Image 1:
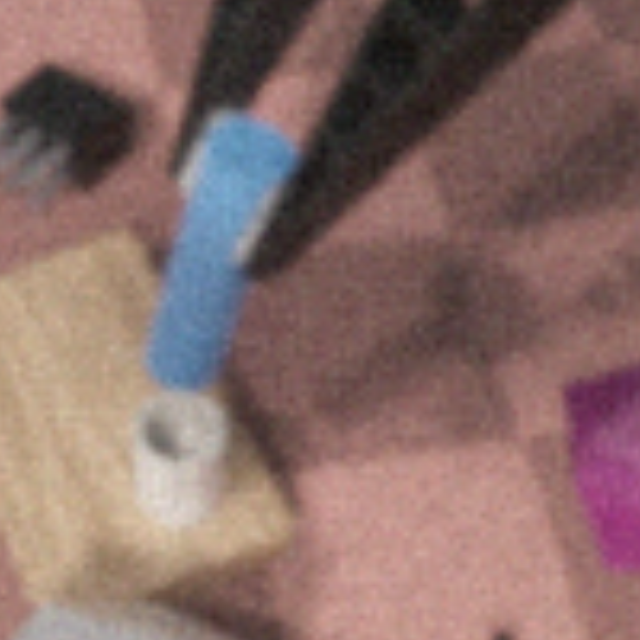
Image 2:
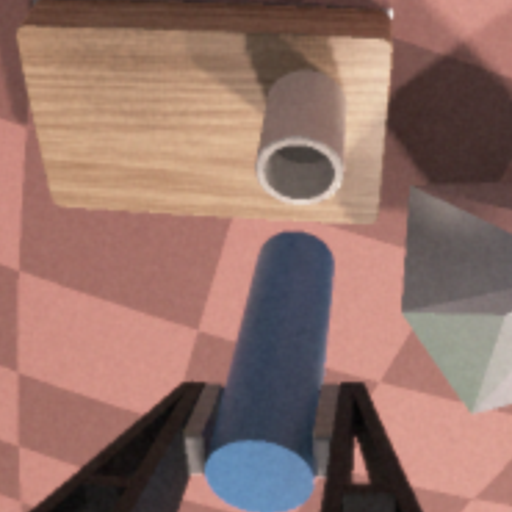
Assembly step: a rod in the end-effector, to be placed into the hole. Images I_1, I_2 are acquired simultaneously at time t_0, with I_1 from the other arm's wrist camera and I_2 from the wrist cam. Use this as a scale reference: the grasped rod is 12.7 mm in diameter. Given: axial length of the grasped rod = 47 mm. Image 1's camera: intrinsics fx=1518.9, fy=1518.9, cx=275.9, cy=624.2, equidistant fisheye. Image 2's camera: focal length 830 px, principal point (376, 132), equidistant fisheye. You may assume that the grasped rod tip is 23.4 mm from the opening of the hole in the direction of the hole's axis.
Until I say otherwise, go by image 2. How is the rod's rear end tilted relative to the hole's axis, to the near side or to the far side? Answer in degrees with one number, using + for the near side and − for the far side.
+14

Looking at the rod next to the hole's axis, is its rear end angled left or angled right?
left

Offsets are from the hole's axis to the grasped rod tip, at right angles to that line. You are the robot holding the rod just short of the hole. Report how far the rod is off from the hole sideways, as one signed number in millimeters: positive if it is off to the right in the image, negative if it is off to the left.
+1.1 mm
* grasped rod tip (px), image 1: (182, 362)
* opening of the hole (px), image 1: (179, 430)
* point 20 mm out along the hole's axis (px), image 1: (178, 368)
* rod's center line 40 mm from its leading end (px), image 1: (239, 185)
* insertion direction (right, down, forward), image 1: [-0.05, 0.39, 0.92]
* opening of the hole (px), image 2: (299, 172)
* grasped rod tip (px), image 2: (295, 264)
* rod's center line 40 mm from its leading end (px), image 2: (266, 436)
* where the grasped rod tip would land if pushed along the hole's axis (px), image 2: (305, 172)
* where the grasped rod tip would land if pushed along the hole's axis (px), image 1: (183, 434)
